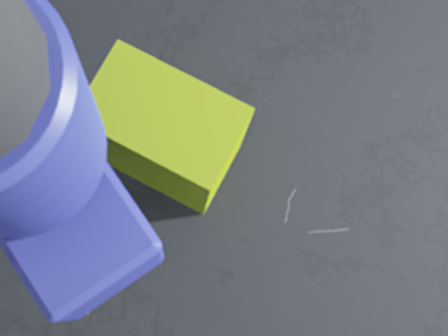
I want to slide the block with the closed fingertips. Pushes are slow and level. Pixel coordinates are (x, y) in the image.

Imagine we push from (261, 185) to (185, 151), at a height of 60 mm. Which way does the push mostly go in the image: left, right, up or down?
left

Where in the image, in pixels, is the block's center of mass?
(164, 134)

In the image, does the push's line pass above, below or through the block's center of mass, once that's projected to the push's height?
Below it

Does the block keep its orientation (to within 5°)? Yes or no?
No
